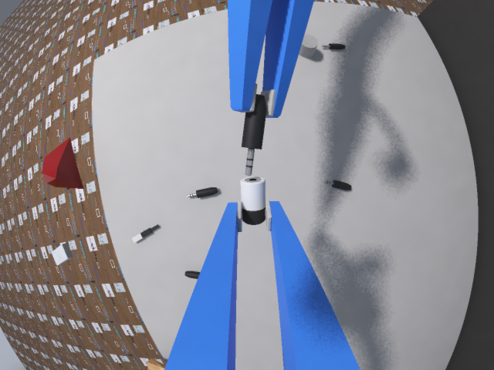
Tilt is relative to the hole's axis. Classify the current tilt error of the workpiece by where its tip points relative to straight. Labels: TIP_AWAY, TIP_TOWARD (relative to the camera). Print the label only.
TIP_TOWARD

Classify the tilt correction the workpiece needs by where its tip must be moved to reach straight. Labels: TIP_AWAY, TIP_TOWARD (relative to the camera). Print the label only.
TIP_AWAY

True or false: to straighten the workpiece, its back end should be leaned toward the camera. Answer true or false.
true

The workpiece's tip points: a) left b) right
a

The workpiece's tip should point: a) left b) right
b

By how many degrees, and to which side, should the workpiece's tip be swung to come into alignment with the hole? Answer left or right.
9 degrees, right

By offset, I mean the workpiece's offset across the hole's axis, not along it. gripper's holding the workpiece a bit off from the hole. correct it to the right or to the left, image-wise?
to the right

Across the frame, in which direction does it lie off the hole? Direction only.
left

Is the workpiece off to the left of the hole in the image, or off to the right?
It's off to the left.
